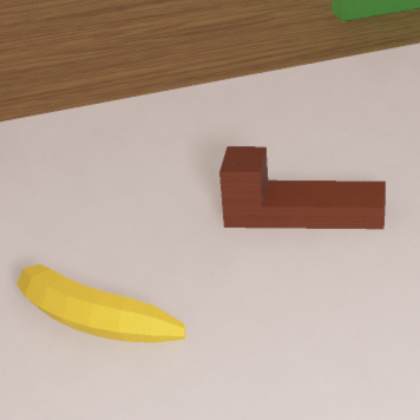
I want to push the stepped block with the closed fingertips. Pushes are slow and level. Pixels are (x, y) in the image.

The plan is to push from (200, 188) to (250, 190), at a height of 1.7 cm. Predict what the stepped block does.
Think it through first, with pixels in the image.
In the image, it goes mostly right.
The center of mass is at (288, 196).
The push's line passes through the center of mass.
Pushing right, through the center of mass, slides it with almost no turn.
Answer: It slides along with almost no turn.
